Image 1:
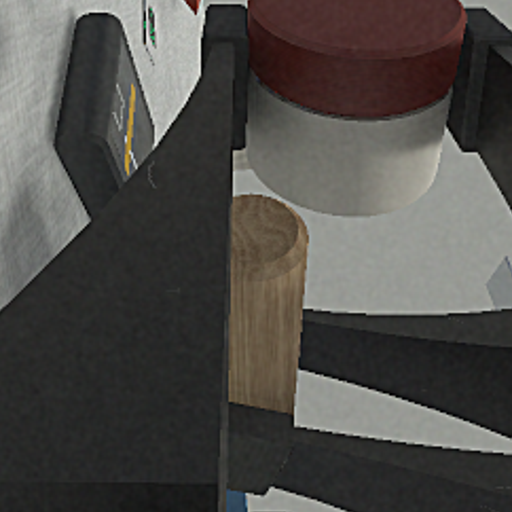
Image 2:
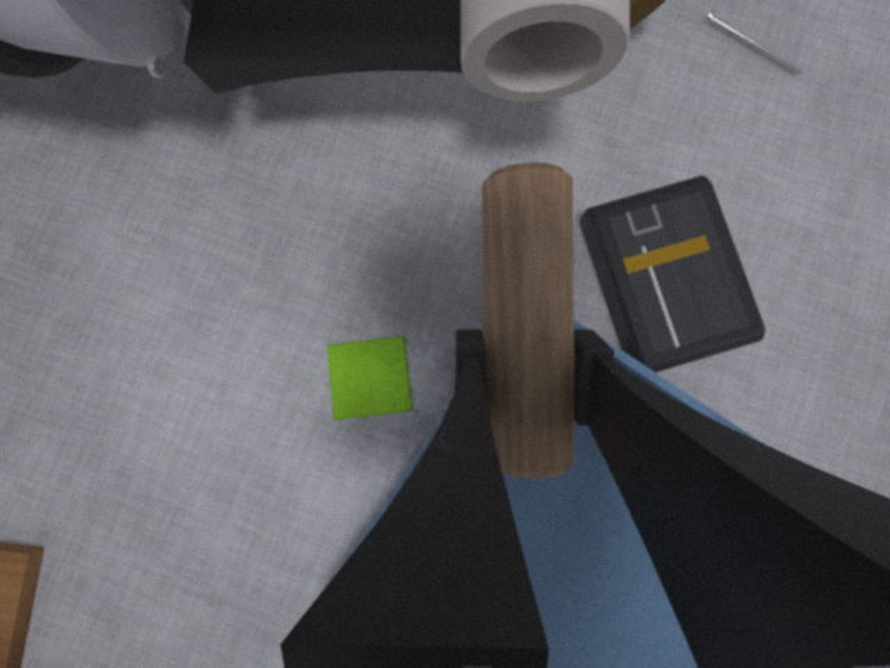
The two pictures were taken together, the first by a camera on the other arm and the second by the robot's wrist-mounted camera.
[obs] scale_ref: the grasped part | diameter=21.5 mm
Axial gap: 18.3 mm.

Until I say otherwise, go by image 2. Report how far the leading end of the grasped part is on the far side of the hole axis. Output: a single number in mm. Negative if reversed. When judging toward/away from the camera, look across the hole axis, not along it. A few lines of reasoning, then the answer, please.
Image 2: leading end at [526, 175], hole at [541, 61]
Image 1: leading end at [252, 227], hole at [339, 149]
Let g be the gap along the axis, d the offset away from image 2's camera, and s the offset to the right in image 2
s ≈ -3.4 mm
In image 2 it looks 23.1 mm out along the axis: 0.86 g + 0.5 d + 0.01 s = 23.1
In image 1 it looks -14.6 mm across the axis (right is positive): -1.0 d - 0.01 s = -14.6
Solving: g = 18.4 mm, d = 14.6 mm
So: 14.6

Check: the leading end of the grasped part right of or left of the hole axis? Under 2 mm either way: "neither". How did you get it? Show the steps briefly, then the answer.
Leading end at [526, 175], hole at [541, 61]
Gap along the axis ≈ 18.3 mm
Pushed straight in, it lands at [526, 99]
Its miss has a component of 15.5 px left
Scale that way ≈ 4.61 px/mm
Offset = 15.5 / 4.61 = 3.4 mm
So: left
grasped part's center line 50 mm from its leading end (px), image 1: [247, 388]
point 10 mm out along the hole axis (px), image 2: [541, 110]
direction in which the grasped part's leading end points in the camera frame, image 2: [-0.01, -1.00, -0.02]
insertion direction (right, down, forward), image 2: [0.00, -1.00, -0.02]
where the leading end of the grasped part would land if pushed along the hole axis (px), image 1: [254, 150]
